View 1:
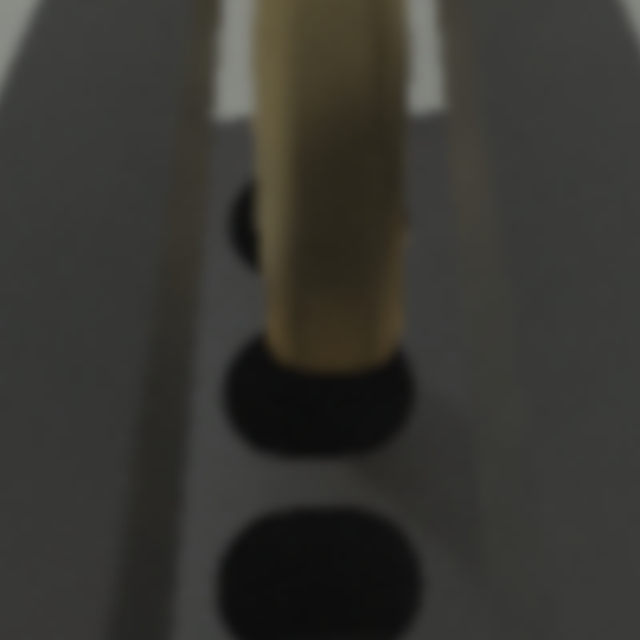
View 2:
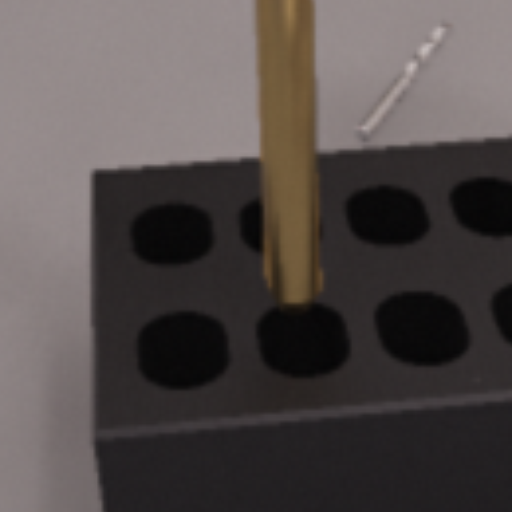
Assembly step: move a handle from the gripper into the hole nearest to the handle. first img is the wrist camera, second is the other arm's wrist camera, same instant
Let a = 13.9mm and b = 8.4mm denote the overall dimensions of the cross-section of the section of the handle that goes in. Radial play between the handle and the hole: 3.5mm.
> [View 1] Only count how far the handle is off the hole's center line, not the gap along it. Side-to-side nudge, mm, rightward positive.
-2.2 mm
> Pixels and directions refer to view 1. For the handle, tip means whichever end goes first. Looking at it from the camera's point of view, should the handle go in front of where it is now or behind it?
front
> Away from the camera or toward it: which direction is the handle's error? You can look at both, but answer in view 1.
Away from the camera.
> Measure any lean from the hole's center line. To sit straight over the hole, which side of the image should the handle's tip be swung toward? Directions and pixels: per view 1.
Right
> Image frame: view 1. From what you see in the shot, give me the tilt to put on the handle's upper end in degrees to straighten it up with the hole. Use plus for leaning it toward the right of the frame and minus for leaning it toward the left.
-3°
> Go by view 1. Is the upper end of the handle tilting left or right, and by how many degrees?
Right, 3 degrees
